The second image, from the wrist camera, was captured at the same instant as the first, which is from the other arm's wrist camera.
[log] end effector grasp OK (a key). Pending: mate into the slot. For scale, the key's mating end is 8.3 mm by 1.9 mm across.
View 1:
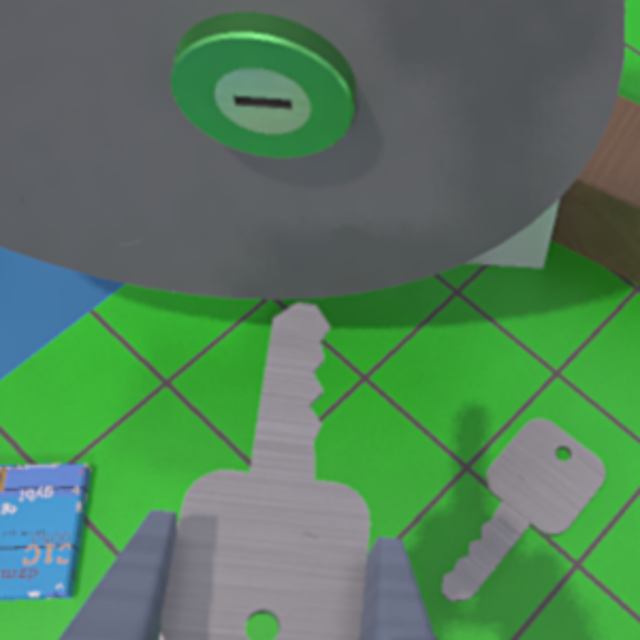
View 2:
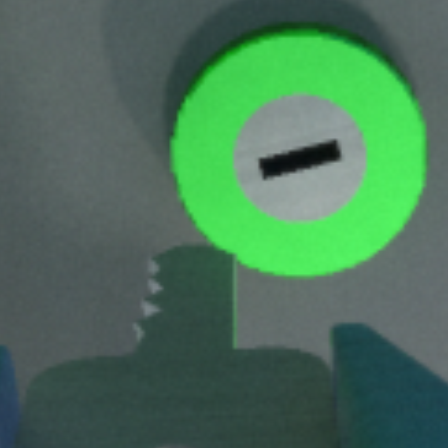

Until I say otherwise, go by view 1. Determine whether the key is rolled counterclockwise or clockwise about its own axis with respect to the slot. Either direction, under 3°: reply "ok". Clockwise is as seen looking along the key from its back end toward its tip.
clockwise

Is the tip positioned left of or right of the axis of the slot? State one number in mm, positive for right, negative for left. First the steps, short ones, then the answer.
Tip at (306, 307), slot at (263, 102)
Gap along the axis ≈ 32.6 mm
Pushed straight in, it lands at (331, 125)
Its miss has a component of 70.8 px right
Scale that way ≈ 6.66 px/mm
Offset = 70.8 / 6.66 = 10.6 mm
=> 10.6

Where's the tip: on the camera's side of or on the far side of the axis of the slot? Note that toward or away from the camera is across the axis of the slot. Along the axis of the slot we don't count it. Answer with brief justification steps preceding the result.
View 1: tip at (306, 307), slot at (263, 102)
View 2: tip at (191, 254), slot at (300, 159)
Let g be the gap along the axis, d the offset away from view 1's camera, and s the offset to the right in view 1
s ≈ 10.6 mm
In view 1 it looks 26.0 mm out along the axis: 0.77 g + 0.64 d - 0.03 s = 26.0
In view 2 it looks 7.7 mm out along the axis: 0.31 g - 0.95 d - 0.04 s = 7.7
Solving: g = 32.5 mm, d = 2.0 mm
=> far side
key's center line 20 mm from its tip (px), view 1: (287, 441)
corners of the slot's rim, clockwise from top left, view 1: (232, 94), (291, 99), (292, 109), (235, 105)
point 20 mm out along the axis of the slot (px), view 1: (243, 211)
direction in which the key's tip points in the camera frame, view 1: [0.04, -0.88, 0.47]
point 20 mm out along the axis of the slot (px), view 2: (305, 223)
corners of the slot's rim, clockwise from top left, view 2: (257, 159), (337, 138), (342, 159), (263, 179)
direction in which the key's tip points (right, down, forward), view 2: [-0.02, -0.48, 0.88]
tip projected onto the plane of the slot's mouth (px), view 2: (199, 145)
